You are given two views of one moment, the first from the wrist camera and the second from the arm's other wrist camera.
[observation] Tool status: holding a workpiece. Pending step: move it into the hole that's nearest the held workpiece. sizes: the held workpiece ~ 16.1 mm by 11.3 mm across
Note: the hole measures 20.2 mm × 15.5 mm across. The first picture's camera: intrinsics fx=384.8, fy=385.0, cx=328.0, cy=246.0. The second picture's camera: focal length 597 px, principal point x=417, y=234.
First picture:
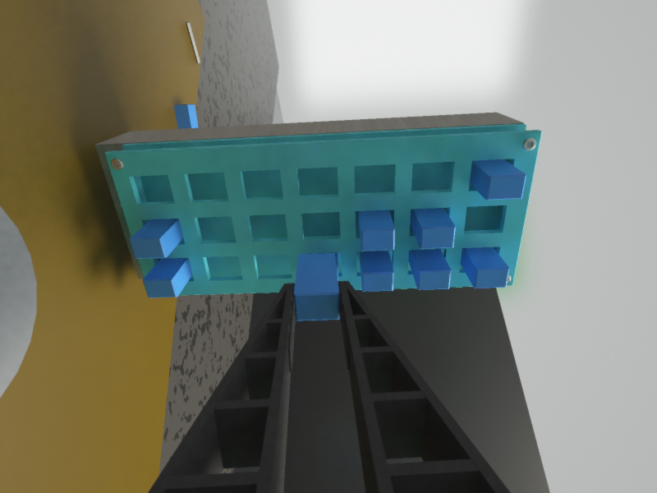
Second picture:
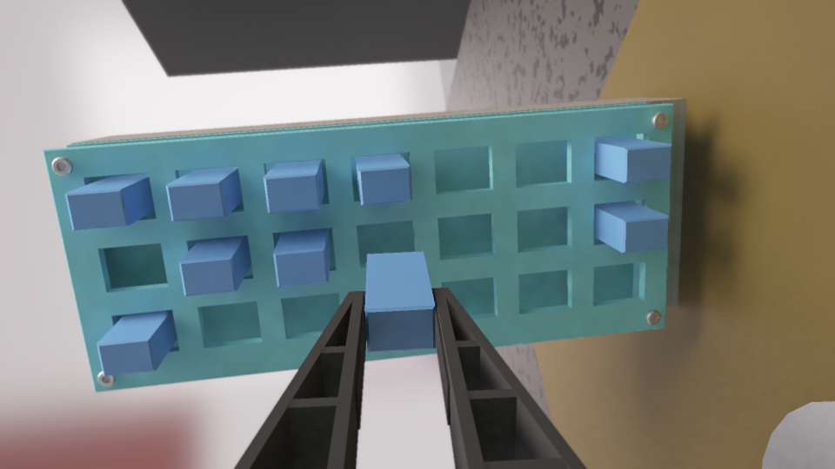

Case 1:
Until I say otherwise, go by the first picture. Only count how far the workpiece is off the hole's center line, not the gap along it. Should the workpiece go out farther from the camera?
No

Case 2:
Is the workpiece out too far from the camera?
Yes

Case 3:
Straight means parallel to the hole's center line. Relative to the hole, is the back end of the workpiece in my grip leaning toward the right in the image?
Yes

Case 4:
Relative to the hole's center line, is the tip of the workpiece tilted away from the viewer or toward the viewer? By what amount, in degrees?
Away, 5°

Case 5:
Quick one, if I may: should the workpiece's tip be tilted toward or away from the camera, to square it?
Toward

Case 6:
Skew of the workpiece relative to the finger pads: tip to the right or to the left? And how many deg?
Right, 1°

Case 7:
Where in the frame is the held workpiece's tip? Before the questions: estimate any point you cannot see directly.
x=317, y=264

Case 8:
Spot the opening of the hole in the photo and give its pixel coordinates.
x=320, y=226

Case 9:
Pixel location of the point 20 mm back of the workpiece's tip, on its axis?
x=317, y=285

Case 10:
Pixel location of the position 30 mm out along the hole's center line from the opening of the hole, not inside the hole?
x=317, y=252

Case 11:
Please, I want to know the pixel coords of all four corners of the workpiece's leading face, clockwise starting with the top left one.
x=300, y=254, x=333, y=253, x=333, y=274, x=301, y=275

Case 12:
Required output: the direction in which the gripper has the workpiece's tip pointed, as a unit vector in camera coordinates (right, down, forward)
[-0.03, -0.37, 0.93]

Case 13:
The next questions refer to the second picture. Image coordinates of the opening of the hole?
x=387, y=244

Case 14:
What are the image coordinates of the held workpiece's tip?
x=396, y=270

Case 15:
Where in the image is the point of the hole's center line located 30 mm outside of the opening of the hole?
x=394, y=268

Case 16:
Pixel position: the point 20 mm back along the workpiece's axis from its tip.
x=398, y=299

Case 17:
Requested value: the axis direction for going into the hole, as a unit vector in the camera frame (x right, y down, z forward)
[-0.12, -0.23, 0.97]

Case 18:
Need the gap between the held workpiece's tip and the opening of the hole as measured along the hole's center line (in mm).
38.0 mm

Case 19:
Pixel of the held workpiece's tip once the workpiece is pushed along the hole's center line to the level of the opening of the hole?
x=386, y=238

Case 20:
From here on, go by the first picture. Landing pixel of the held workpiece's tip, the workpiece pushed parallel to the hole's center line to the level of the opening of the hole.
x=321, y=229

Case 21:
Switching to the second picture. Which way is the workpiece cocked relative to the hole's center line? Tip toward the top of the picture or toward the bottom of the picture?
Up

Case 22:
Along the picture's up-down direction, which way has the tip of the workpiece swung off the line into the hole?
Upward

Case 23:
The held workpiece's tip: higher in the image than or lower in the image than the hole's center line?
Higher

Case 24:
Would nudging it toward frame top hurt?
Yes
